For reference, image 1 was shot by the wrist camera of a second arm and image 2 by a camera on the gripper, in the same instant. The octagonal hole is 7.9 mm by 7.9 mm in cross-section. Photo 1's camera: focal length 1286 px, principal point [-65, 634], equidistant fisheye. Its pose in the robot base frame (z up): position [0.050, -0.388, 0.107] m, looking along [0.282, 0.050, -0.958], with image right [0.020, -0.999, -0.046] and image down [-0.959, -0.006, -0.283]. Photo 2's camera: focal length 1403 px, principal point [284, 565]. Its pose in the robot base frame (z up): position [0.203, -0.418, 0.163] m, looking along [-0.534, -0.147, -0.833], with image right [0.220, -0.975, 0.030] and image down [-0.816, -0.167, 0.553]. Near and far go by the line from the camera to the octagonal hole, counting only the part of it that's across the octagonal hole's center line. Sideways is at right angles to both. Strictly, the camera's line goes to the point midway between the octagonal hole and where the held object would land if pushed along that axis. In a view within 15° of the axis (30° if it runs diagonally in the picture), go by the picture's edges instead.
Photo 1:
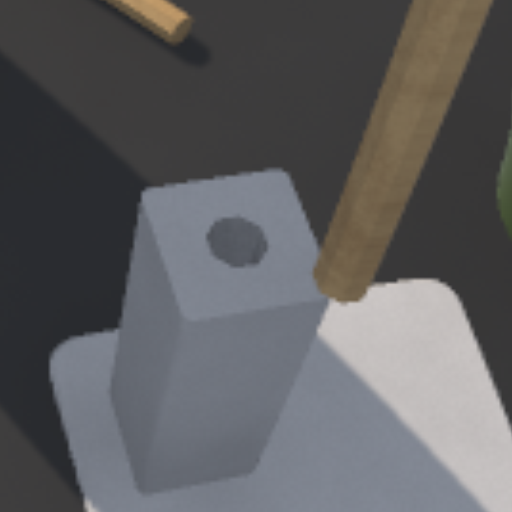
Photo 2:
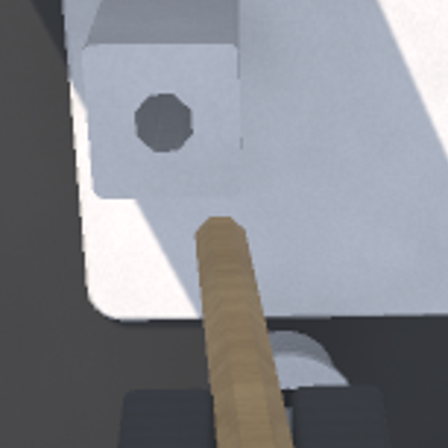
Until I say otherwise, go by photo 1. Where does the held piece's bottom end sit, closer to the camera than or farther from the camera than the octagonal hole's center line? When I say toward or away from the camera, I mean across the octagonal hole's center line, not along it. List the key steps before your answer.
Photo 1: tip at [341, 279], octagonal hole at [237, 241]
Photo 2: tip at [220, 241], octagonal hole at [163, 123]
Let g be the gap along the axis, d the offset away from photo 1's camera, and s the offset to the right in photo 1
s ≈ 14.0 mm
In photo 1 it looks -0.6 mm out along the axis: 0.58 g + 0.81 d - 0.06 s = -0.6
In photo 2 it looks 14.1 mm out along the axis: 0.28 g - 0.88 d + 0.39 s = 14.1
Solving: g = 9.8 mm, d = -6.7 mm
Final answer: closer
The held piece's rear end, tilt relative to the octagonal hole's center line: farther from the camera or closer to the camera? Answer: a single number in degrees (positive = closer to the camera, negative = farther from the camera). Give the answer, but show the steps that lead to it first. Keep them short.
If it were straight, the held piece would be seen about 36° from end-on
It's seen about 41° from end-on
Its rear end leans 41 - 36 = 5° farther from the camera, so its tip points closer to the camera
Final answer: -5
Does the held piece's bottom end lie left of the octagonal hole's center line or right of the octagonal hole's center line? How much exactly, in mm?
14.0 mm right
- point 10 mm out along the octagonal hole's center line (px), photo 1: [249, 198]
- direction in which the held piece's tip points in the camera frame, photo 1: [0.01, 0.37, 0.93]
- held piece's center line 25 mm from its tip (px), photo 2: [229, 298]
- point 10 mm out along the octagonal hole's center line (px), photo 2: [160, 145]
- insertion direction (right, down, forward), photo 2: [-0.03, -0.55, 0.83]
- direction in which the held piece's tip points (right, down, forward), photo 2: [-0.08, -0.48, 0.87]
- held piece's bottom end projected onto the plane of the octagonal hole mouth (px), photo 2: [221, 217]
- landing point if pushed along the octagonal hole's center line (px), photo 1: [323, 319]
